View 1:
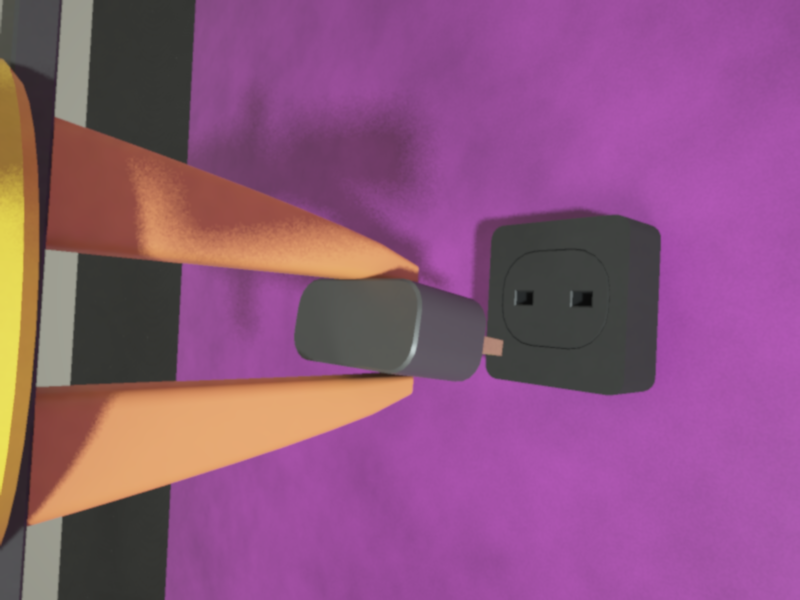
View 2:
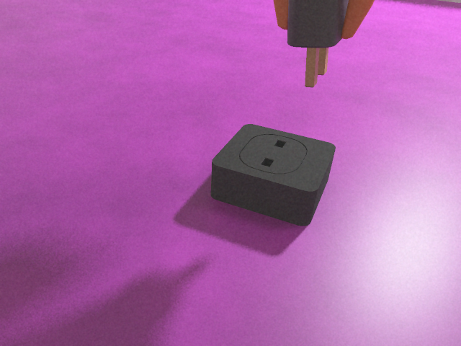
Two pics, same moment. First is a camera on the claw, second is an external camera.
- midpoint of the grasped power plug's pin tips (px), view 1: (461, 344)
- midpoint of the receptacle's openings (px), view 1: (551, 298)
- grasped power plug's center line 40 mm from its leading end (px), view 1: (355, 322)
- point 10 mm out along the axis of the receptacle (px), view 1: (534, 296)
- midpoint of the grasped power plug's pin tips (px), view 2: (316, 79)
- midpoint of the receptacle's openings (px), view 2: (273, 152)
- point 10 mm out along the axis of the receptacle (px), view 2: (276, 136)
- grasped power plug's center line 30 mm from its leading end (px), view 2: (321, 10)
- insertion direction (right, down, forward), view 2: [-0.05, 0.83, 0.56]
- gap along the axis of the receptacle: 44.0 mm
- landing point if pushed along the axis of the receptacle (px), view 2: (301, 159)
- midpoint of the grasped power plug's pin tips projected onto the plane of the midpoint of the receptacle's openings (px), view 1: (548, 344)
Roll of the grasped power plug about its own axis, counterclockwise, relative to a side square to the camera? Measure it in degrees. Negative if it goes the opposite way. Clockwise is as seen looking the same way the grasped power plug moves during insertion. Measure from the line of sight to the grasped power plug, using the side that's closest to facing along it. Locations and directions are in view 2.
-11
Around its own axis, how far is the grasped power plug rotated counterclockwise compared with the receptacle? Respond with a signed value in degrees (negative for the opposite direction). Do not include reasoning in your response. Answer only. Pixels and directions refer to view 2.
0
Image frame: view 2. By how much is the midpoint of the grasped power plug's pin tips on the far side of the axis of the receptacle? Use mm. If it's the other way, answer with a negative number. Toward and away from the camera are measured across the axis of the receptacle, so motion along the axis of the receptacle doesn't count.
-3.3
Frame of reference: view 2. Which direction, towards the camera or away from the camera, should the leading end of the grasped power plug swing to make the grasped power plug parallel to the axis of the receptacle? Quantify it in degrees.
away, 5°
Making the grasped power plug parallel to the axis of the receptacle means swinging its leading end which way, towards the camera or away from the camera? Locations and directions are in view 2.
away
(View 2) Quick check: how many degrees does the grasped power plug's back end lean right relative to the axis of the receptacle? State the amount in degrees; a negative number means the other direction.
-6
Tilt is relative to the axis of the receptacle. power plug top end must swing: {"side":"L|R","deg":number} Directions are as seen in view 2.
{"side":"R","deg":6}
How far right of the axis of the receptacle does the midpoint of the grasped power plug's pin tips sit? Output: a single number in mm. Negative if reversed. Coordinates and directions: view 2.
15.1
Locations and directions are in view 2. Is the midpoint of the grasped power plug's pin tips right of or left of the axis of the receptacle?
right
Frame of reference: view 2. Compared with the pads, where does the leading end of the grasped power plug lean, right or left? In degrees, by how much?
right, 7°
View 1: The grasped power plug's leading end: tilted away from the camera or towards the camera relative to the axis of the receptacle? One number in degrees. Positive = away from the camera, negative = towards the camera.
3
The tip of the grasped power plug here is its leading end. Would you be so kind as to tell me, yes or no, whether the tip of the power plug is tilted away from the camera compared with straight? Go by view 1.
Yes
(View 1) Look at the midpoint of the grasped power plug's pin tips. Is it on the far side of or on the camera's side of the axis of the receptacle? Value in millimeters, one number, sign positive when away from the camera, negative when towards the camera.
0.1
